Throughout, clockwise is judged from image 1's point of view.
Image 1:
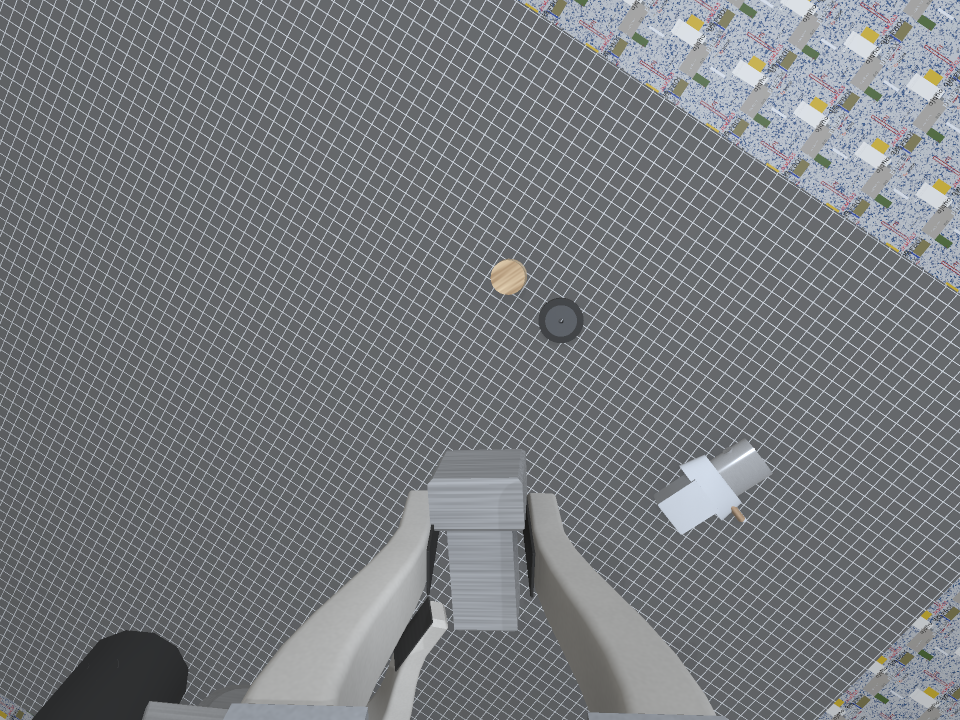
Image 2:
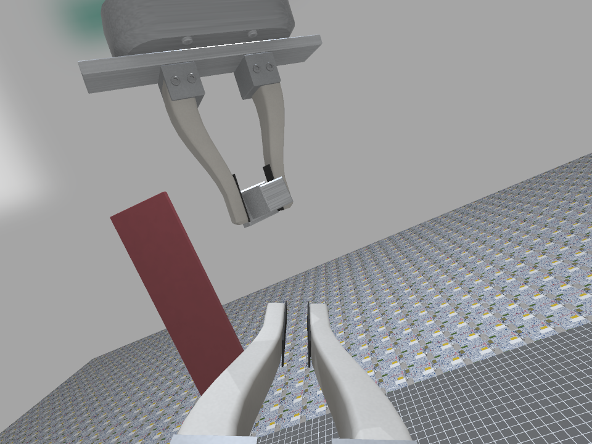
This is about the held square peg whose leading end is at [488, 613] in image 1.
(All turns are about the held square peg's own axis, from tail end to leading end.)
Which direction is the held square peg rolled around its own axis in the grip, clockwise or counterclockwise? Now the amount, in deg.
6 degrees clockwise

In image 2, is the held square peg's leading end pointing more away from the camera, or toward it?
Toward
